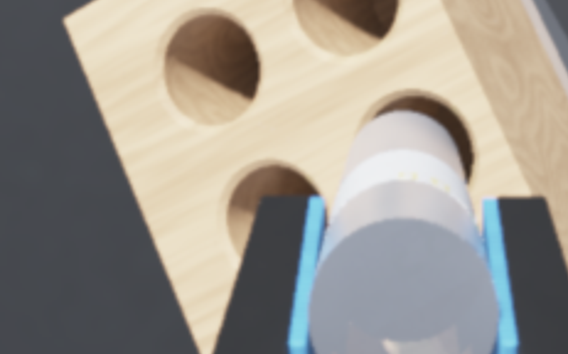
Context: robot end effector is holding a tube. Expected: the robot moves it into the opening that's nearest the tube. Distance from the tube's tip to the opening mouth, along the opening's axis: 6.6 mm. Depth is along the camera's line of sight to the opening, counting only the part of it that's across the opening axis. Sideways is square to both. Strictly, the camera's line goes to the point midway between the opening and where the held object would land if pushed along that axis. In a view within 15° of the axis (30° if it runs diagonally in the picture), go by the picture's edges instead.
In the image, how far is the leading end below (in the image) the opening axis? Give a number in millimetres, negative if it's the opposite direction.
1
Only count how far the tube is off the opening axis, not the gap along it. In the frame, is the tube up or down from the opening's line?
It's down from the line in the frame.
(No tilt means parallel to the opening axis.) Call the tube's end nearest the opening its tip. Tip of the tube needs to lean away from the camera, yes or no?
No
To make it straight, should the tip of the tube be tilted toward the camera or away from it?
The tip should be tilted 20° toward the camera.
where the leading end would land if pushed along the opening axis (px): (416, 162)
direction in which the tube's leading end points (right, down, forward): [0.00, 0.00, 1.00]
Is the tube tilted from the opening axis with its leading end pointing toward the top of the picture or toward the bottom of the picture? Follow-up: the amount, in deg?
up, 9 deg
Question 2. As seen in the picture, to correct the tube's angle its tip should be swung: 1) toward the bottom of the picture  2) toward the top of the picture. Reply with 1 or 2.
1
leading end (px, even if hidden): (403, 167)
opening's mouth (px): (414, 156)
